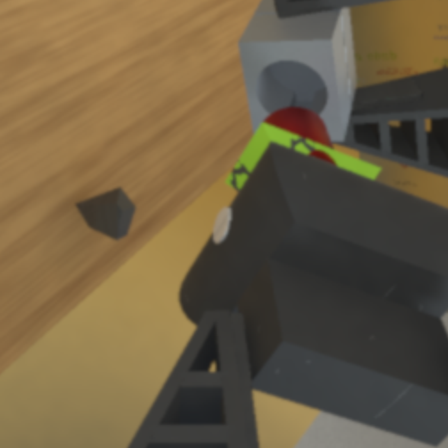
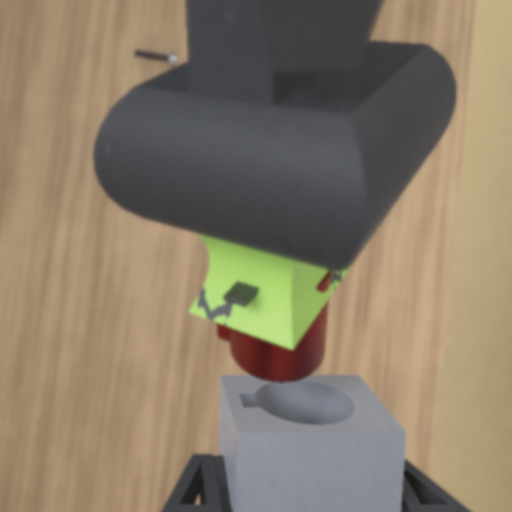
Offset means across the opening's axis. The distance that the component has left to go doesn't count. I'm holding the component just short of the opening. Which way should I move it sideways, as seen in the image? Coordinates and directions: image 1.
Left.
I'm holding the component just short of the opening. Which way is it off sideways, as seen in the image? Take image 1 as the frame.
Right.
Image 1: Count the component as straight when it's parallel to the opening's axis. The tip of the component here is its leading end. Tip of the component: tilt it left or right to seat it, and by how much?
Right by 19°
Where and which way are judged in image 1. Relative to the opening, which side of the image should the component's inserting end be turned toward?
Right
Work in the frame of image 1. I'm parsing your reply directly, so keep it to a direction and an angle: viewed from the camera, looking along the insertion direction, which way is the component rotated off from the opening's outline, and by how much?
clockwise 36°
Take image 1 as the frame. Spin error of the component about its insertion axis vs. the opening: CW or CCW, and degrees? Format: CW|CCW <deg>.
CW 36
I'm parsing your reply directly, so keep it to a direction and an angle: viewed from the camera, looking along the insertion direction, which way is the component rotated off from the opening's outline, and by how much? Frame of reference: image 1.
clockwise 36°
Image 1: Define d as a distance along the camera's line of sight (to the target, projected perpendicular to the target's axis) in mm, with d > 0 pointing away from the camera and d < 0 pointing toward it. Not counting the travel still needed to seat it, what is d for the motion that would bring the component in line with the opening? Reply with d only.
-4.2
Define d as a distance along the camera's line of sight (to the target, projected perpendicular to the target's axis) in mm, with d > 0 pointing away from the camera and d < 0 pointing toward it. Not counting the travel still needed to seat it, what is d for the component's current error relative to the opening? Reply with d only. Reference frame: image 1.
4.2
